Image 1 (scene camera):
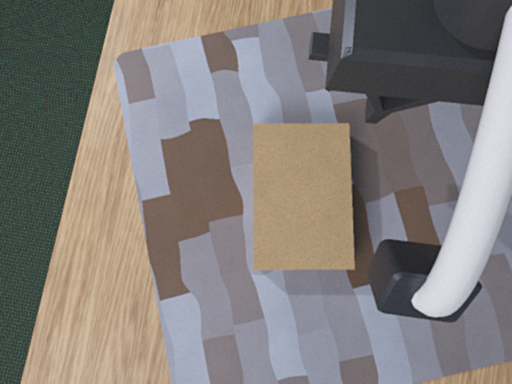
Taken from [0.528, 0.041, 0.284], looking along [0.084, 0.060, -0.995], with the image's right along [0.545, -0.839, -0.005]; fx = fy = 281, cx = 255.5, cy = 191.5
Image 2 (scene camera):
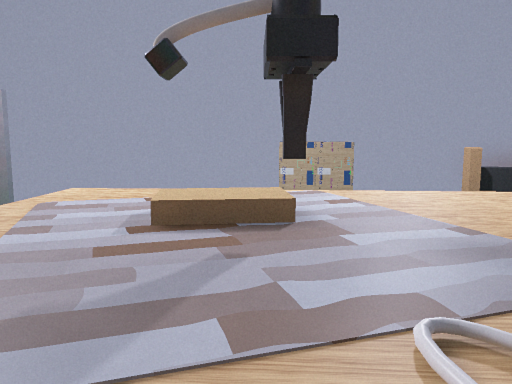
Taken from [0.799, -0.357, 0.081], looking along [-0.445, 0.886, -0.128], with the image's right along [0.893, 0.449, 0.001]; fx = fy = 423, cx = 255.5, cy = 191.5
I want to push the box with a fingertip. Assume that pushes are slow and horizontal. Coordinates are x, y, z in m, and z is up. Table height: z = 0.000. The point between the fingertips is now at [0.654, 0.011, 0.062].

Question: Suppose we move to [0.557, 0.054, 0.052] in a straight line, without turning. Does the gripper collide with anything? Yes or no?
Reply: No
